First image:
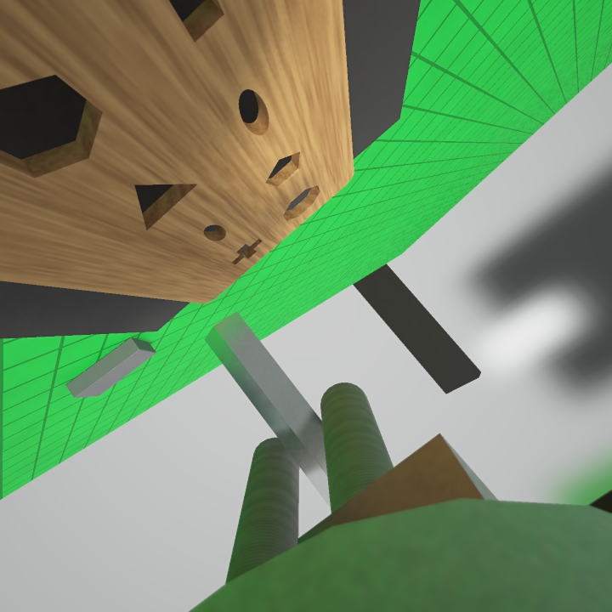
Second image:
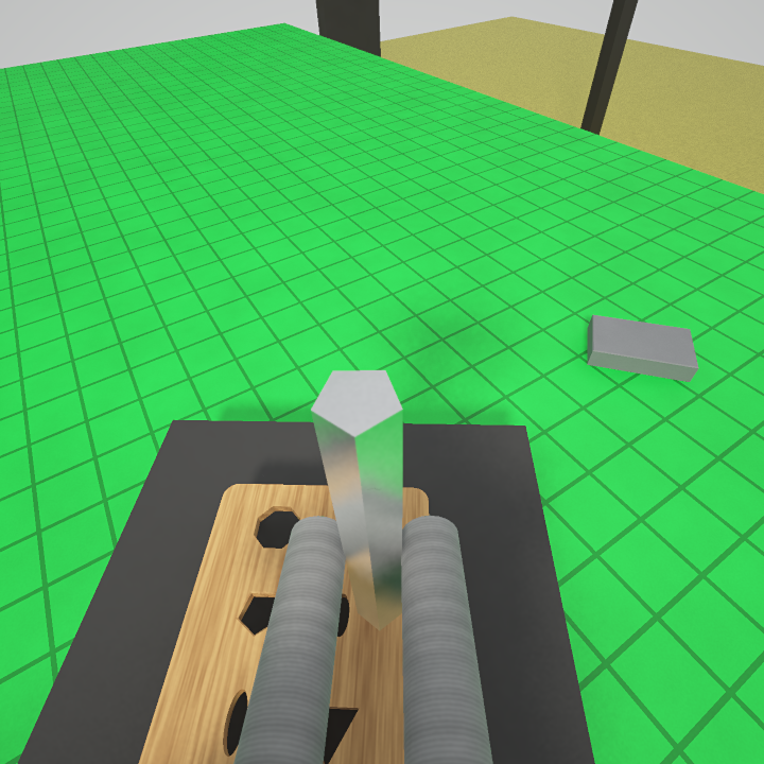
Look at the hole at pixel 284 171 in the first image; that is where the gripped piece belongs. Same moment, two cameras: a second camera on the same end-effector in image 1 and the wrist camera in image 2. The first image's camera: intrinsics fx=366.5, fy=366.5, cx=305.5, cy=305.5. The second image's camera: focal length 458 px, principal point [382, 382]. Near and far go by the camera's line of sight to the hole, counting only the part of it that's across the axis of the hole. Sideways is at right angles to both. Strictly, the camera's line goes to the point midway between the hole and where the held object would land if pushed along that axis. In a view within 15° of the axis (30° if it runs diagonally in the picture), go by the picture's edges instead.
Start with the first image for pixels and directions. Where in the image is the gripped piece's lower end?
[223, 325]
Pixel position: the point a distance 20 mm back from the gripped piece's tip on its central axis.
[271, 388]
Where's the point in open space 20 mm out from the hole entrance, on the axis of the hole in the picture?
[333, 228]
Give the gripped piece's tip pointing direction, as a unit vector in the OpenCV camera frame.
[-0.62, -0.77, 0.13]
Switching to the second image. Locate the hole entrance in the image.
[259, 611]
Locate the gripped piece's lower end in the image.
[380, 605]
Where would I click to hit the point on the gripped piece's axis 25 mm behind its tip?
[375, 568]
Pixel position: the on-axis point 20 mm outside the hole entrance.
[241, 587]
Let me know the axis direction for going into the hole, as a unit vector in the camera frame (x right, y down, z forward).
[0.04, 0.68, 0.73]
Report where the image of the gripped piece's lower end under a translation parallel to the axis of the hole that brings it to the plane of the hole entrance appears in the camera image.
[383, 629]
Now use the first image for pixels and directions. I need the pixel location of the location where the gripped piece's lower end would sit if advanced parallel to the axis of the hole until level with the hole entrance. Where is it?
[174, 261]
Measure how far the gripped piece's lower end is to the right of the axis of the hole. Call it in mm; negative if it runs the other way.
-37.2
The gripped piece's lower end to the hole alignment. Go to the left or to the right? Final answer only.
right
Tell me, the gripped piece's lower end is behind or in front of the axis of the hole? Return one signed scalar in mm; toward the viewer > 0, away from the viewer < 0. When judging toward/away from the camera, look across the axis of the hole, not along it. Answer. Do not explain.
-0.4
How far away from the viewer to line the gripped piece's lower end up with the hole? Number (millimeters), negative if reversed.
-0.4
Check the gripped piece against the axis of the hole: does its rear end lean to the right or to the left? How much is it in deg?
0 degrees
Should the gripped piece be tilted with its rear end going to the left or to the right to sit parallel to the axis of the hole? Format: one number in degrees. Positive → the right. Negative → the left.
0
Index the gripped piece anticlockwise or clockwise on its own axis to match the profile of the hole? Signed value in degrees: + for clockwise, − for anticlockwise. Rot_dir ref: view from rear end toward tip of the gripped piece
2
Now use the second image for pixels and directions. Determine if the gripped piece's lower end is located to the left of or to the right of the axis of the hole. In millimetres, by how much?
29.0 mm right
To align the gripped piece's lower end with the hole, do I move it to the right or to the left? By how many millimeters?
29.0 mm left
